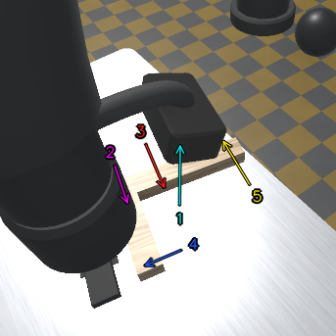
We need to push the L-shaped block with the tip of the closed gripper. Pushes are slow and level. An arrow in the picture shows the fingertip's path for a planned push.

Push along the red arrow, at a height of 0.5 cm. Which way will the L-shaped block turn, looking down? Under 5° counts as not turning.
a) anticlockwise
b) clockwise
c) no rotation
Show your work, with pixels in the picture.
The push goes from [145, 144] to [164, 187].
In the picture, it goes mostly down.
The center of mass is at [166, 192].
The push's line passes through the center of mass.
Pushing down, through the center of mass, slides it with almost no turn.
Answer: c
